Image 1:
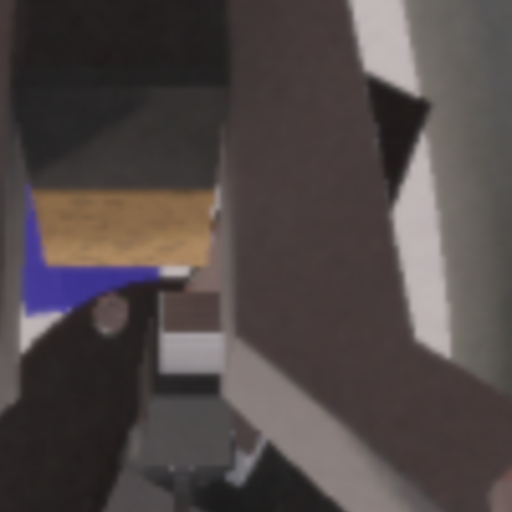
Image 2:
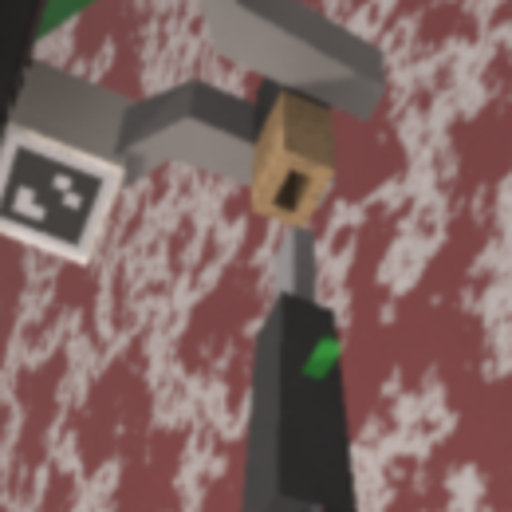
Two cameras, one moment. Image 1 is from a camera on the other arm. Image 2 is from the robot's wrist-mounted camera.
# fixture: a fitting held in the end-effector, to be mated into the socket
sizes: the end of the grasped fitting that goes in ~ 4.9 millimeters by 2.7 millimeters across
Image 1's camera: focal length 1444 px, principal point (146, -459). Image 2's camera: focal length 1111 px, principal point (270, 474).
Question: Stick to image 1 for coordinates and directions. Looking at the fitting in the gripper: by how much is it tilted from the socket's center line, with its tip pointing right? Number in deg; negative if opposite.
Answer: 0

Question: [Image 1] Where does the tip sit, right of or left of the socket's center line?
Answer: right

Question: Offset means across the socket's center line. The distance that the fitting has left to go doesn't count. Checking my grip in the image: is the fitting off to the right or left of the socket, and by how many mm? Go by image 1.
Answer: Right, 5 mm

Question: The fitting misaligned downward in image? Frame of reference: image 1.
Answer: Yes

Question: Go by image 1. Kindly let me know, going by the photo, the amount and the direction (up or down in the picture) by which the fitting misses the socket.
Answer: Down, 2 mm

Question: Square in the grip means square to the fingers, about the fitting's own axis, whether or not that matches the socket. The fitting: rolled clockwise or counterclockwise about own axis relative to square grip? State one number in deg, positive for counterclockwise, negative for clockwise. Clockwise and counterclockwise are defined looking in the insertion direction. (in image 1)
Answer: -27

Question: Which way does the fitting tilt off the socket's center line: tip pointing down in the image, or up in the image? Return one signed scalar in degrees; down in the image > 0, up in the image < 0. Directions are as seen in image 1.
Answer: 0
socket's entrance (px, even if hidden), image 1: (126, 201)
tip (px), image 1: (197, 312)
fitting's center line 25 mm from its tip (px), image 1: (188, 383)
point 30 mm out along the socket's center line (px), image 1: (131, 316)
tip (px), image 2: (294, 244)
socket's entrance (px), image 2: (292, 191)
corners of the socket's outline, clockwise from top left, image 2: (290, 167), (315, 178), (295, 213), (271, 204)
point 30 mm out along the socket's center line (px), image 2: (294, 349)
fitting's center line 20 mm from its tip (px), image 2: (295, 367)
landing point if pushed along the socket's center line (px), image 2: (293, 153)
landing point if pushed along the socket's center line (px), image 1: (205, 239)
